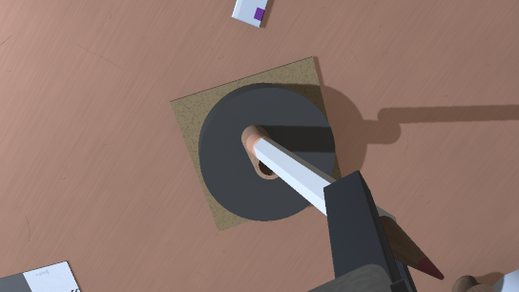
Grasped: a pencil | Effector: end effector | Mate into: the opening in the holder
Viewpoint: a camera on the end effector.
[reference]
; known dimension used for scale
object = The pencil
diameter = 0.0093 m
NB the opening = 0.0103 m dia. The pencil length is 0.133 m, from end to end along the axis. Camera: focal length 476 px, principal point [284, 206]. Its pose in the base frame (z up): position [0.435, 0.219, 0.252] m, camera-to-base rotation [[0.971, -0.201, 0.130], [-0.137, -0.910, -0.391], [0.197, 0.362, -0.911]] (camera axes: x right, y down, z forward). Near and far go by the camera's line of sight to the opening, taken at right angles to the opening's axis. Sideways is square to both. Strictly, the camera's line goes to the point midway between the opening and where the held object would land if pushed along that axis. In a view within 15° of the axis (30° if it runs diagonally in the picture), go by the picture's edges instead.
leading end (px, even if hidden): [256, 143]
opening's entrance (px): [270, 164]
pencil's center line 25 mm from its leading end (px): [272, 154]
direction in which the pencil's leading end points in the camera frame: [-0.30, -0.30, 0.91]
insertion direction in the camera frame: [-0.20, -0.36, 0.91]
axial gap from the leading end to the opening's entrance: 0.6 mm
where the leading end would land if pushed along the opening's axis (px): [256, 142]
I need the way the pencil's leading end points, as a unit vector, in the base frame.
[-0.11, -0.05, -0.99]
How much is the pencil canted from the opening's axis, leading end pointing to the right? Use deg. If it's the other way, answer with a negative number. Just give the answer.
-6.8
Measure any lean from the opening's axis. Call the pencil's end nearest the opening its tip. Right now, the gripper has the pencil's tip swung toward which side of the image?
Left
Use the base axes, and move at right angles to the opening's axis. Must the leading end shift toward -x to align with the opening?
no
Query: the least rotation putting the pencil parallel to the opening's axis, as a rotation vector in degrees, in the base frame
[3, -6, 0]
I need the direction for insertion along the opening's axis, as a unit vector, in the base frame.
[0.00, 0.00, -1.00]
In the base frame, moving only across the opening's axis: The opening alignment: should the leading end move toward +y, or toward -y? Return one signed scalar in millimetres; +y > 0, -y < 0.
-10.7
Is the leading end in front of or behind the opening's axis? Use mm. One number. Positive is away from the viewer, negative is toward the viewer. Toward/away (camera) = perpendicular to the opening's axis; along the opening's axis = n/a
-11.6
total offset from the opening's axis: 11.6 mm
